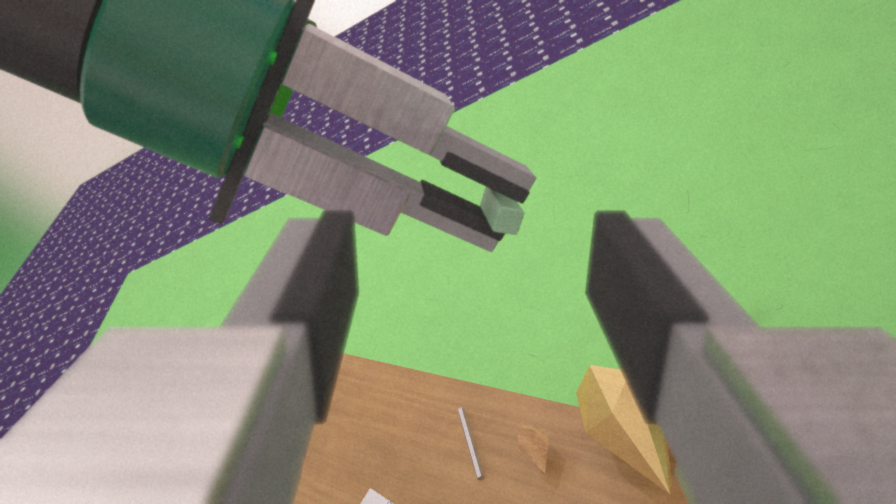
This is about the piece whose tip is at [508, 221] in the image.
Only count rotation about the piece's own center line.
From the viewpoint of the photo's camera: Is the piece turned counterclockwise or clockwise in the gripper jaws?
Counterclockwise
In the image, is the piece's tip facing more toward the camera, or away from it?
Toward
